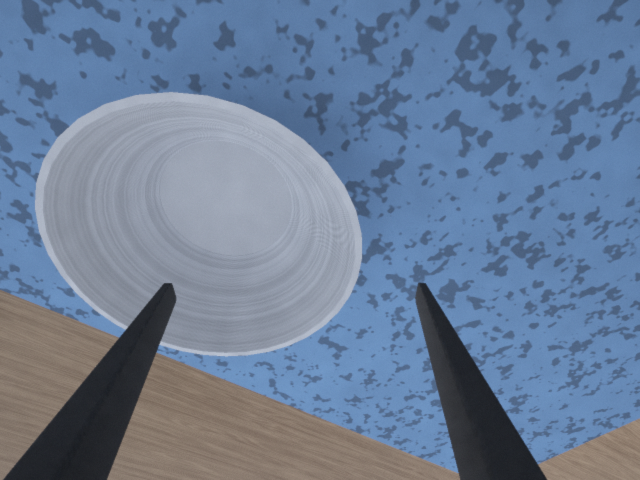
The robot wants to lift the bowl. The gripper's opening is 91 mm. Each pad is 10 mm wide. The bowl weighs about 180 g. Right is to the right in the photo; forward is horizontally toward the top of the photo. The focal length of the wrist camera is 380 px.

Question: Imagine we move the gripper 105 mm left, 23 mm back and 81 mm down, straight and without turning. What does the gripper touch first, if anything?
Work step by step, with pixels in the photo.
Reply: Path of the gripper's tip: (295, 290) to (124, 225)
Height above the table: 111 mm to 31 mm
After 99 mm, a finger hits the bowl at (65, 232).
Answer: The bowl

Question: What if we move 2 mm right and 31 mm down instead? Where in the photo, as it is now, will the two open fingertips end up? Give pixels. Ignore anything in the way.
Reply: (201, 242) and (407, 242)

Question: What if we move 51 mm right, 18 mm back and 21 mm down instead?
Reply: (311, 289) and (515, 289)

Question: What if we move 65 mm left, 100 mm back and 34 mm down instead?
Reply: (121, 375) and (272, 375)

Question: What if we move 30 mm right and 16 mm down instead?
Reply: (259, 264) and (482, 264)

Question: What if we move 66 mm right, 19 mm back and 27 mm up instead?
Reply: (351, 384) and (614, 384)

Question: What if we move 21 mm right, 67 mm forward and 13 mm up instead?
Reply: (184, 126) and (553, 125)

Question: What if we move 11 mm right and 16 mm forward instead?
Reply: (196, 257) and (455, 256)

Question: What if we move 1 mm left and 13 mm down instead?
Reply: (180, 268) and (406, 268)
